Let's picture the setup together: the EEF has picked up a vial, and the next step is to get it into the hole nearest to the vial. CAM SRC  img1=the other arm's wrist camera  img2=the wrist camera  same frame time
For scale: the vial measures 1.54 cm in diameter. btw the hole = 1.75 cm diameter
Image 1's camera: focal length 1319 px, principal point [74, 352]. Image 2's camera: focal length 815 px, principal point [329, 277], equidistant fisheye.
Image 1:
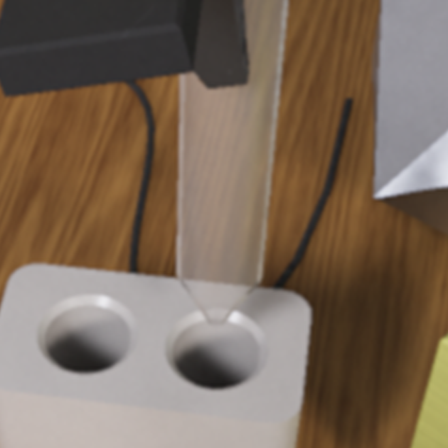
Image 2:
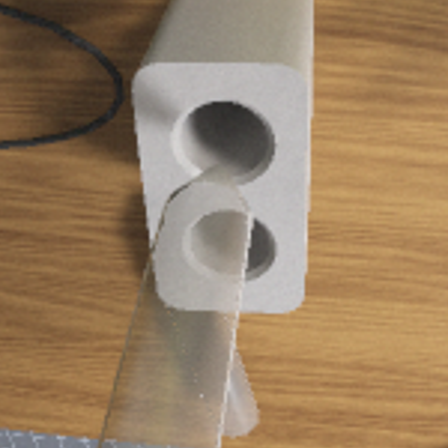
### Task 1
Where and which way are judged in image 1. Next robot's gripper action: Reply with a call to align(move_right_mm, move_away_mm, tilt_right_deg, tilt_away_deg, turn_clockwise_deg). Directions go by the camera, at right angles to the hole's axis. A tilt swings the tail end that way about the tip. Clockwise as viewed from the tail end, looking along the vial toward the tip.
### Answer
align(0.3, 0.1, 0, -1, 0)
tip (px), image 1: [216, 318]
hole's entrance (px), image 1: [216, 348]
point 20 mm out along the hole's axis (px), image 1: [220, 282]
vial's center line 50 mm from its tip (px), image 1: [227, 120]
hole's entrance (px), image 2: [223, 144]
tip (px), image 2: [217, 173]
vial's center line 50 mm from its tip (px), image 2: [173, 378]
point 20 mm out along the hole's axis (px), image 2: [210, 205]
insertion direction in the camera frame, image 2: [0.01, -0.66, 0.75]
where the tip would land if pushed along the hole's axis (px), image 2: [223, 145]
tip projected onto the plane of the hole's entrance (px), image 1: [214, 349]
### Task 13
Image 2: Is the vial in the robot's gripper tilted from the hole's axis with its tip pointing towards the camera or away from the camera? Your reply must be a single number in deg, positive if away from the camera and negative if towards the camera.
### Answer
0.0
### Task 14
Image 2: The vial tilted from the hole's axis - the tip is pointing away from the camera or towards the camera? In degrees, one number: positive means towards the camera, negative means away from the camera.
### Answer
0.0
